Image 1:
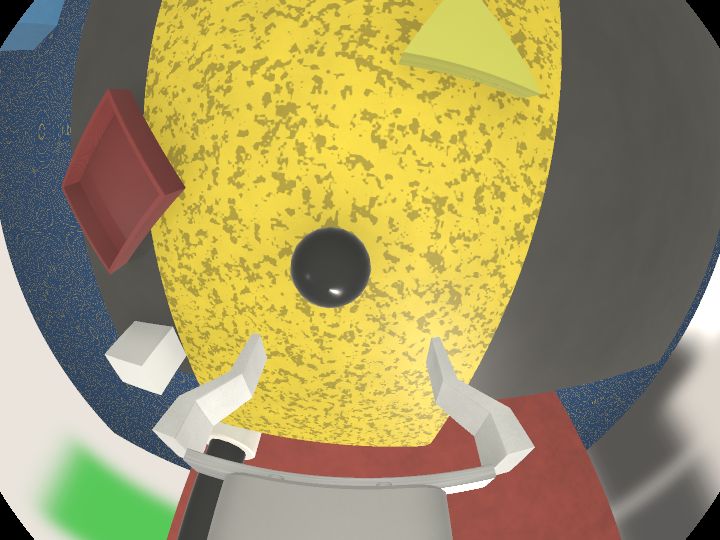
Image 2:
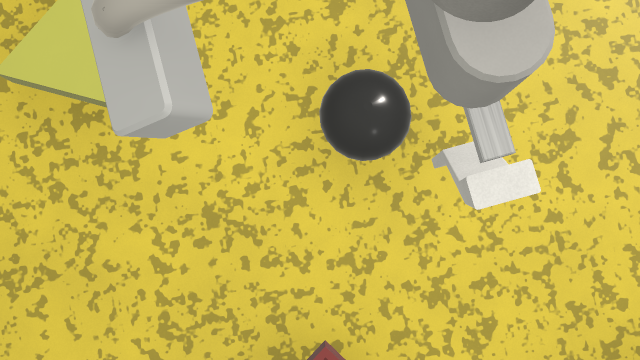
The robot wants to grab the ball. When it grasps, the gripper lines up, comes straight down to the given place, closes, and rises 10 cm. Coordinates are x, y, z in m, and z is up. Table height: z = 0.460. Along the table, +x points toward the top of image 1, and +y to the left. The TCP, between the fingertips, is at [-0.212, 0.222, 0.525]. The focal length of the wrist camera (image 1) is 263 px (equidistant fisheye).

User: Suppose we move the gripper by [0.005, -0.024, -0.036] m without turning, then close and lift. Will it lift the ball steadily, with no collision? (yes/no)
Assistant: no

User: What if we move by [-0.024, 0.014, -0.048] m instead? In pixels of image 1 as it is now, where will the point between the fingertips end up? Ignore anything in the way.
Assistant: [330, 329]

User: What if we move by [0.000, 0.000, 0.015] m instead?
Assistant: [342, 371]
